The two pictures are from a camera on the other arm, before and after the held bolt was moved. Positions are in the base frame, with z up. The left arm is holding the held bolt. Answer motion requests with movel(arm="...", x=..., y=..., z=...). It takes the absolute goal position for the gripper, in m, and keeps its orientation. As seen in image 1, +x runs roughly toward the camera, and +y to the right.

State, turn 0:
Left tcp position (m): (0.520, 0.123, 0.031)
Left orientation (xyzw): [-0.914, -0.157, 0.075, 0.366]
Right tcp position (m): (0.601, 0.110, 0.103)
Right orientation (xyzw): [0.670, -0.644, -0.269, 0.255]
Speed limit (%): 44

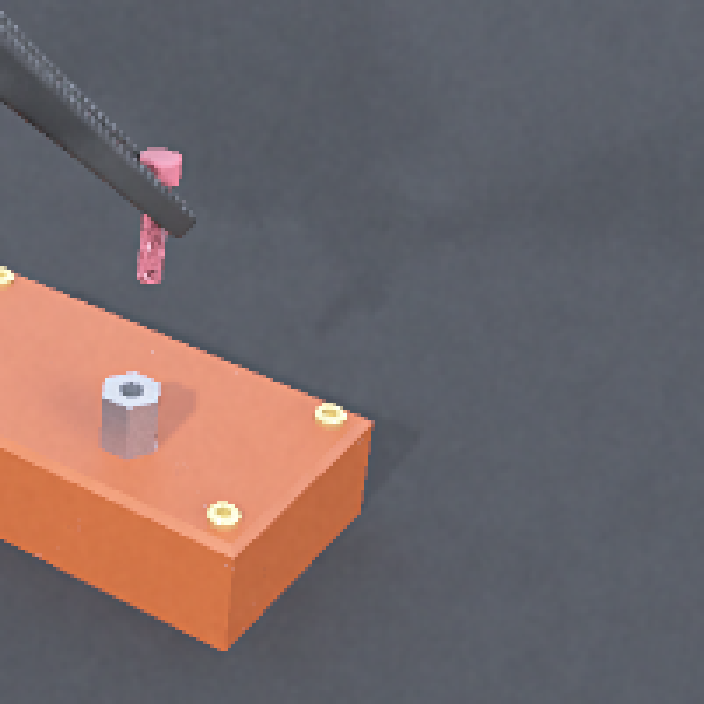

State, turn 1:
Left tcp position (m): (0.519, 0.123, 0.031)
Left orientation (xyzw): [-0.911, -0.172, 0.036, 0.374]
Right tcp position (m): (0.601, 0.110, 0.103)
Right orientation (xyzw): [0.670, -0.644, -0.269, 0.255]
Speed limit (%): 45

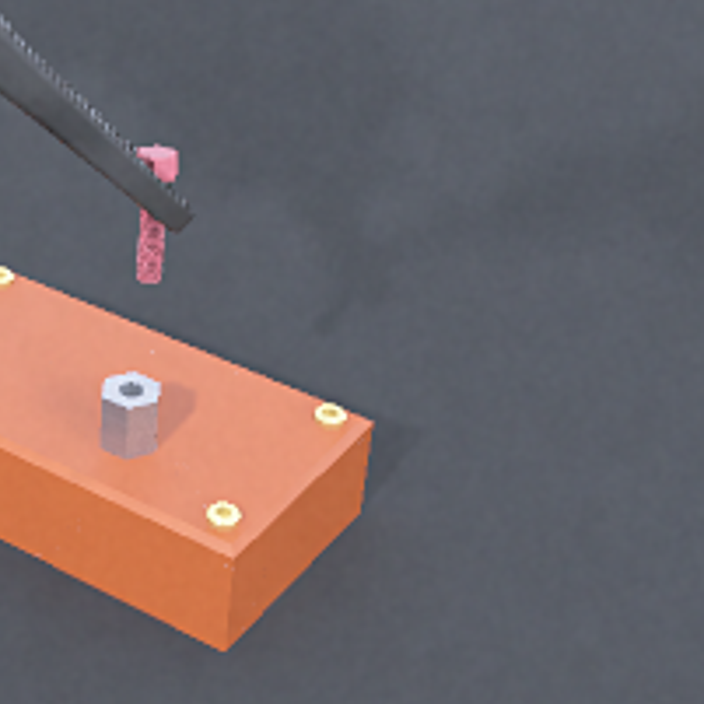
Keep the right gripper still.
movel(arm="right", x=0.601, y=0.110, z=0.103)
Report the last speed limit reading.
45%
